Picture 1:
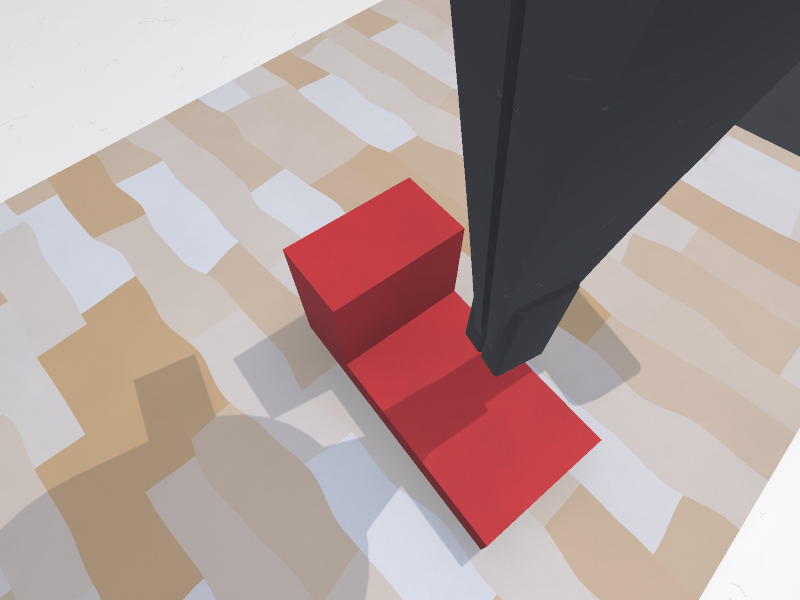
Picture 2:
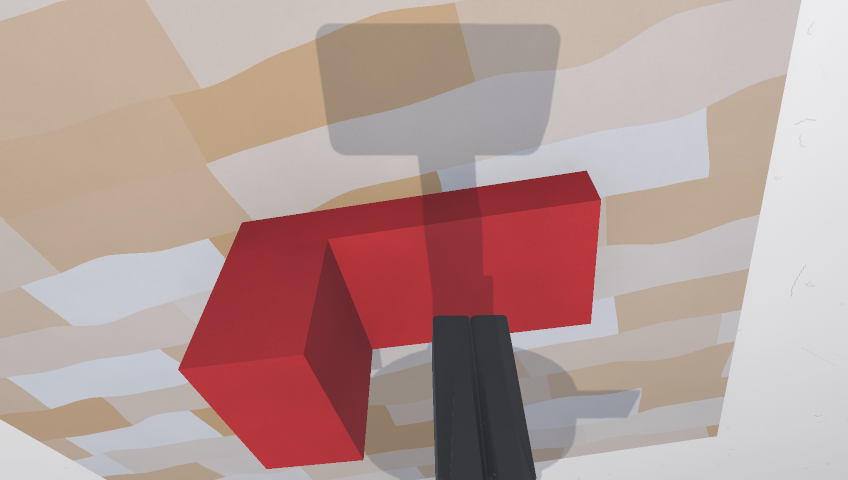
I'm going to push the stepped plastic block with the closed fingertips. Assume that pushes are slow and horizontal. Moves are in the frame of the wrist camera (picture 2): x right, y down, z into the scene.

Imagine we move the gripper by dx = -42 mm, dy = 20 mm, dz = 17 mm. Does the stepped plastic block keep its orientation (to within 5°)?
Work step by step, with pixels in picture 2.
The push goes from [467, 337] to [316, 395].
In picture 2, it goes mostly left.
The center of mass is at [371, 308]. Projected to the push's height, it's at [364, 377].
The push's line passes through the center of mass.
Pushing left, through the center of mass, slides it with almost no turn.
Answer: Yes.

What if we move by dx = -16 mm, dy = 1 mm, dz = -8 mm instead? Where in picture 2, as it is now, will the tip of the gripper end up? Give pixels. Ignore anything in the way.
[404, 348]

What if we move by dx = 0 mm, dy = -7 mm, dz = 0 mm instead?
[465, 311]
